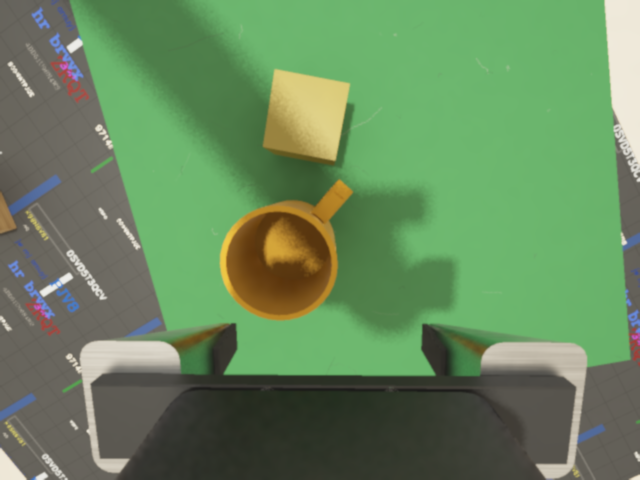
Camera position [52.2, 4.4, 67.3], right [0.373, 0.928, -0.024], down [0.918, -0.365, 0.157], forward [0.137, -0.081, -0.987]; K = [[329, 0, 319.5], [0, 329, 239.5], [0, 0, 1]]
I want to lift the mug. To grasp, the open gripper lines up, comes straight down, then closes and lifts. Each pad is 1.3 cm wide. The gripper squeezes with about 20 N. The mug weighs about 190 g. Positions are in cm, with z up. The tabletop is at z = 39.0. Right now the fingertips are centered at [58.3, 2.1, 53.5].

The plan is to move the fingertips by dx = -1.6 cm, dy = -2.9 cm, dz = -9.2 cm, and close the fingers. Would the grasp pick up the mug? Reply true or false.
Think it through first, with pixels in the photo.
Open fingertips: [226, 274] and [340, 273]
Their height above the table: 5.3 cm
Way in: clear.
The fingers overlap it by 3.3 cm from their tips.
Width at the pads: 6.9 cm
Once gripped, the pads press on it about 20° from head-on.
Weight: about 190 g
Center of mass: [293, 243], 2.0 cm horizontally from the middle of where it's gripped
The pads can hold that.
Answer: true
